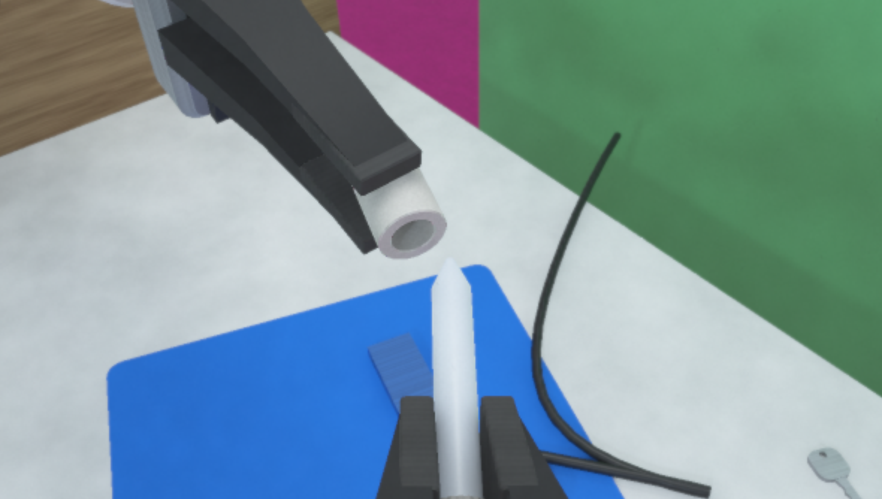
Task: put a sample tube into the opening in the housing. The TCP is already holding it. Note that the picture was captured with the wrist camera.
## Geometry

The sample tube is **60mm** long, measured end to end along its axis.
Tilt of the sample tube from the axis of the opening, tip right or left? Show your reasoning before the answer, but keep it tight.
Tip at (450, 260)
50 mm back along its center line: (458, 478)
If it were straight, that would be at (548, 460)
The difference has a component of 88.0 px left
At about 5.35 px/mm, that's 88.0 / 5.35 = 16.4 mm
Its tail end leans asin(16.4 / 50) = 19° that way, so its tip points right
Answer: right

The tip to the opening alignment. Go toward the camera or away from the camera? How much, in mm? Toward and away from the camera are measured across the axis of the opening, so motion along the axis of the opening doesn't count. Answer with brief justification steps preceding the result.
Tip at (450, 260), opening at (413, 236)
Gap along the axis ≈ 20.8 mm
Pushed straight in, it lands at (417, 195)
Its miss has a component of 35.0 px toward the camera
Scale that way ≈ 2.46 px/mm
Offset = 35.0 / 2.46 = 14.2 mm
Answer: 14.2 mm away

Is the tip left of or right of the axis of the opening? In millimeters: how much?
5.4 mm right

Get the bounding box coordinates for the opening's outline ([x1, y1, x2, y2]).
[391, 220, 434, 251]

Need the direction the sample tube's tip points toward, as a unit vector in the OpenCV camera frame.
[-0.01, -0.79, 0.61]

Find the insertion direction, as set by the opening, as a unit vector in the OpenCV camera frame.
[-0.35, -0.74, 0.58]
